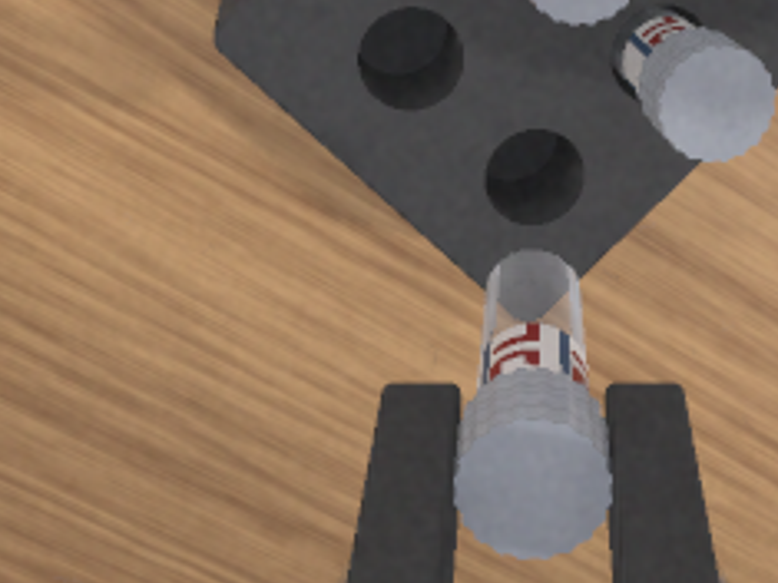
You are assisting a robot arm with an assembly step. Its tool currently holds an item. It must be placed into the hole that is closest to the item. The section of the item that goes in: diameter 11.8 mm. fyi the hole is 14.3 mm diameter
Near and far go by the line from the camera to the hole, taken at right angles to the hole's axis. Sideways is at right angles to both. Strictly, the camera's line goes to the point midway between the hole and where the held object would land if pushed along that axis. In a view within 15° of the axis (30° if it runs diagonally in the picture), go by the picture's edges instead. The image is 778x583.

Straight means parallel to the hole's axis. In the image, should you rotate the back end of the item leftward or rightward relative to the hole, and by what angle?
Rightward, 9°
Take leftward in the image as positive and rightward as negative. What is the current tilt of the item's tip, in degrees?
-9°
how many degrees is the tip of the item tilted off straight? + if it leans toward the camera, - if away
-5°
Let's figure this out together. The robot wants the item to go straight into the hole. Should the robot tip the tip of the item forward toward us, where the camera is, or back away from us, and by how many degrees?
Forward toward us, 5 degrees.
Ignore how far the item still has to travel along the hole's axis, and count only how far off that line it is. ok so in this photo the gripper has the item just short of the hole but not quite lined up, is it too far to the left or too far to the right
too far to the left
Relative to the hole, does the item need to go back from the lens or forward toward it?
Forward toward the lens, 3.9 mm.
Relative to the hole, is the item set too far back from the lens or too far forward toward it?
Too far back from the lens, 3.9 mm.
